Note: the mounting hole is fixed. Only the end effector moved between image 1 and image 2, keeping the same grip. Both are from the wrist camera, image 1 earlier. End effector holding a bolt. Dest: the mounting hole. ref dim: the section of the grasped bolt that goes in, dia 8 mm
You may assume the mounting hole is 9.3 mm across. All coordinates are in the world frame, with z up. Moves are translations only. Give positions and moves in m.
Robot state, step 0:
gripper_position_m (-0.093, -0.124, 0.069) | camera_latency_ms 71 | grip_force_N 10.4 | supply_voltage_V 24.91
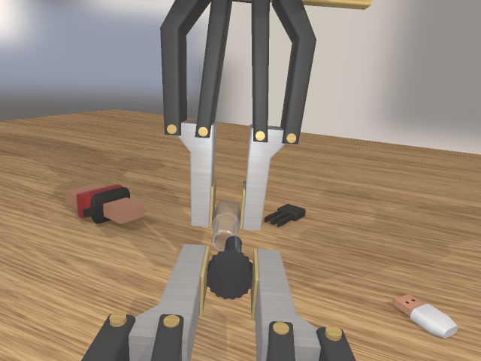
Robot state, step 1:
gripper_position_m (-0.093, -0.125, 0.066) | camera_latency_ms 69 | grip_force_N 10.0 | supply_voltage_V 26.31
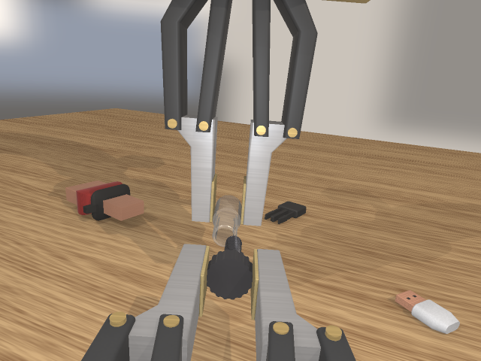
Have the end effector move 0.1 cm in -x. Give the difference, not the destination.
(-0.001, 0.000, 0.000)
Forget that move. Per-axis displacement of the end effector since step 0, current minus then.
(0.000, -0.001, -0.003)
